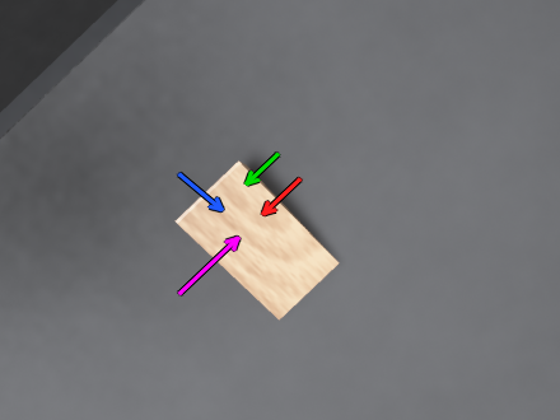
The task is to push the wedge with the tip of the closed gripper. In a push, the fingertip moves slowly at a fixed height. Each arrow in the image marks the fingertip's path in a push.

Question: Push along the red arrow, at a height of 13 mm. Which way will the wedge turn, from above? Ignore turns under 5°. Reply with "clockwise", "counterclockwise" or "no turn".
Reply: no turn
